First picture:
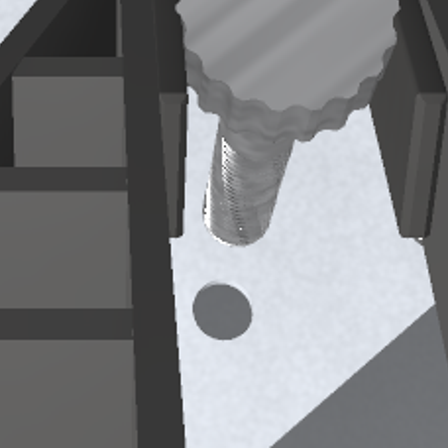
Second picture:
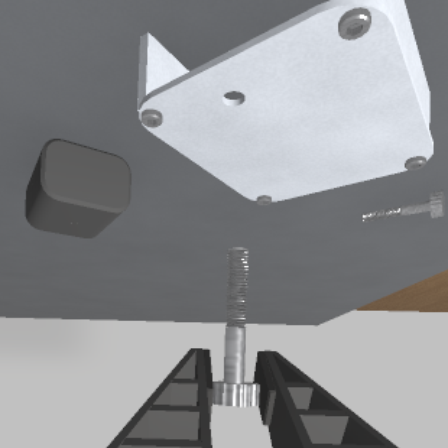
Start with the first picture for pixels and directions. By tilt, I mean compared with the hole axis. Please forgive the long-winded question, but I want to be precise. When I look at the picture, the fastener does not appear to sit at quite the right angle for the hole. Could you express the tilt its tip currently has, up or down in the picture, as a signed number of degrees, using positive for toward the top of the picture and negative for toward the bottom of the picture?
-1.7°
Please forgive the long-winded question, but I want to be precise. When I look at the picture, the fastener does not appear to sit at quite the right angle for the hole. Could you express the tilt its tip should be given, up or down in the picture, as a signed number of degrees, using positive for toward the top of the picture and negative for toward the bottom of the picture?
+1.7°
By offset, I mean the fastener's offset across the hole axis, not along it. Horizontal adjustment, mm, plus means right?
2 mm
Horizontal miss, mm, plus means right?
-2 mm
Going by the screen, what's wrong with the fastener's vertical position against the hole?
It's low
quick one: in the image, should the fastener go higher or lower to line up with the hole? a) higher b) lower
a
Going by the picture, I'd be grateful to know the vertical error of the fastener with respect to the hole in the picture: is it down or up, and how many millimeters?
Down, 2 mm
